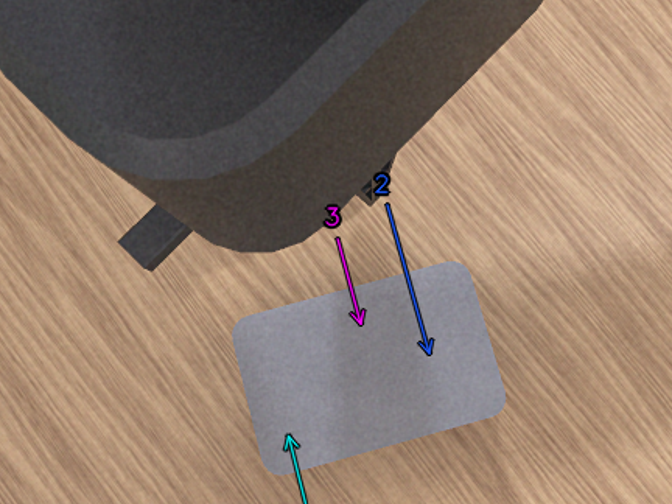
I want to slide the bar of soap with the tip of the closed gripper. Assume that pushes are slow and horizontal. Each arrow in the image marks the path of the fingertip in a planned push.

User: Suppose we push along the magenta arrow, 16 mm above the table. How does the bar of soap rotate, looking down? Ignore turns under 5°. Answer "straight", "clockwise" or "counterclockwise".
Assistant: straight
